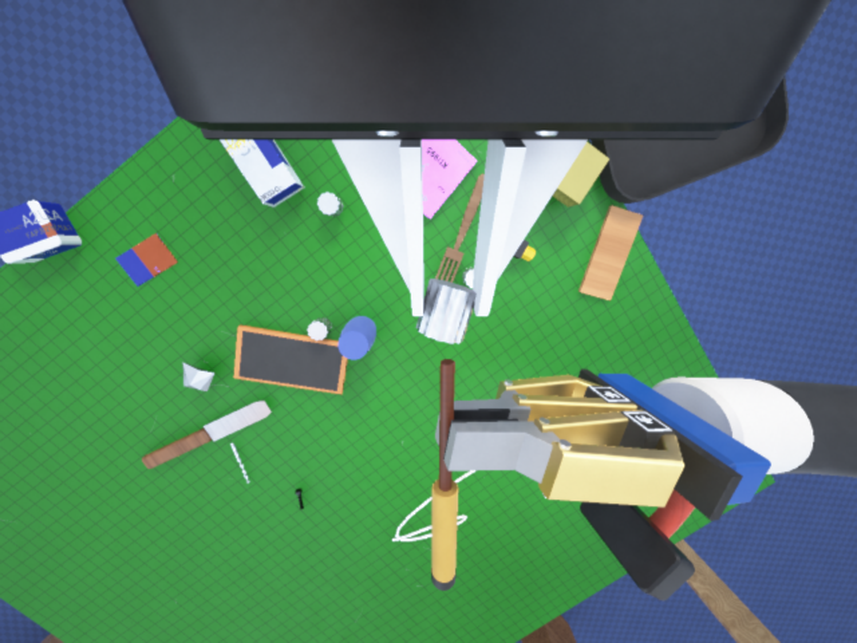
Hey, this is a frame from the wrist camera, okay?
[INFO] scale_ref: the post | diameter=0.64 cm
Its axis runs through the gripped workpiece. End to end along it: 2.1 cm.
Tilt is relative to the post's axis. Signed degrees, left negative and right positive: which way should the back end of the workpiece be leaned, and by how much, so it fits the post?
-15.6°
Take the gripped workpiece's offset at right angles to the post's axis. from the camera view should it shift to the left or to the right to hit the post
to the right
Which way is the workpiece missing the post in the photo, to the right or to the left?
It's missing it to the left.
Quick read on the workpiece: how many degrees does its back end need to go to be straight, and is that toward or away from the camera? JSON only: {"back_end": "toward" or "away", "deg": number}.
{"back_end": "toward", "deg": 5.3}
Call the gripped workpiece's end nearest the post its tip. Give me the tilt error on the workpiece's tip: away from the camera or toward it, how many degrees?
Toward the camera, 5.3°
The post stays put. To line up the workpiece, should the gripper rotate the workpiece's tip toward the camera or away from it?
Rotate the tip 5.3° away from the camera.
